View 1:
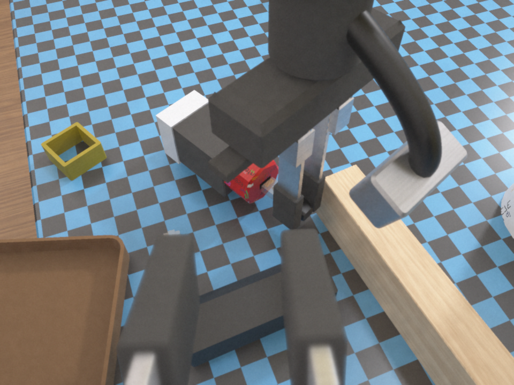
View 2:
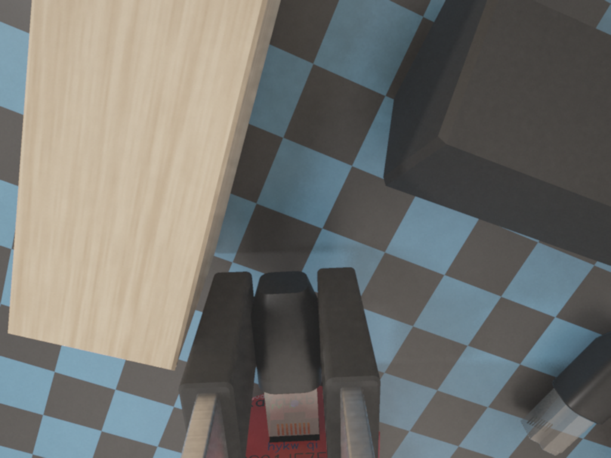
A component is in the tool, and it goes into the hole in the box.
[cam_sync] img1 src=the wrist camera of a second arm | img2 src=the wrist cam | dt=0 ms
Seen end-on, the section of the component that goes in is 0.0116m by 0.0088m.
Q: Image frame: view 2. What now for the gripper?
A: It's lined up and straight, so push it straight in.
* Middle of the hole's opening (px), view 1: (265, 182)
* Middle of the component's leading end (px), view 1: (266, 184)
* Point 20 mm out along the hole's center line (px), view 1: (285, 198)
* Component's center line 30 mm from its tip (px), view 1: (297, 207)
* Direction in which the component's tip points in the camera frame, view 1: [-0.73, -0.55, 0.41]
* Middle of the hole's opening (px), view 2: (294, 429)
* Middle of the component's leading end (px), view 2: (294, 424)
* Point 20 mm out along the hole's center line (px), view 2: (289, 363)
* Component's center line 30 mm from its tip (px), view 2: (285, 319)
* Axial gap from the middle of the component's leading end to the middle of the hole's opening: 1.6 mm
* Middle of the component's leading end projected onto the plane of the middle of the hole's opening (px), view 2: (294, 429)
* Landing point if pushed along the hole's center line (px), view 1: (265, 182)
